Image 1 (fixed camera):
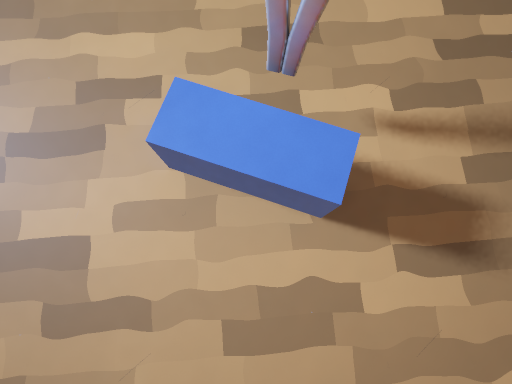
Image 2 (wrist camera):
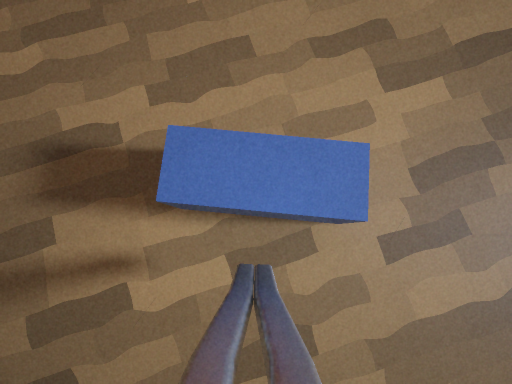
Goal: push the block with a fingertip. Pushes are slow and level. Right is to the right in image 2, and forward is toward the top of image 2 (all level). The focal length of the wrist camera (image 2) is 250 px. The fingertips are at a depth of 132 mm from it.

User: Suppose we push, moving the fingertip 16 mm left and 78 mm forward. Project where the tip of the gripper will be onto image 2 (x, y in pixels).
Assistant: (226, 131)

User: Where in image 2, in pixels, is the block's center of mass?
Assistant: (263, 180)

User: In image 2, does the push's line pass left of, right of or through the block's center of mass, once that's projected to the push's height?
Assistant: Left of it

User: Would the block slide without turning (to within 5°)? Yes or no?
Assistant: No

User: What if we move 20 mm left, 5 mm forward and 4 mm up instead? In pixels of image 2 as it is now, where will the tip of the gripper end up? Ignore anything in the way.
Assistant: (214, 264)

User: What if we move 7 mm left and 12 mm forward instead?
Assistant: (242, 249)
